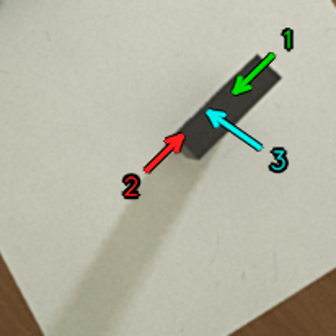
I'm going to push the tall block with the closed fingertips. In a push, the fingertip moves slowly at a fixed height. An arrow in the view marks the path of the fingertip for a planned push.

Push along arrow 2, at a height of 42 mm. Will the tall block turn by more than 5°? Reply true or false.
false
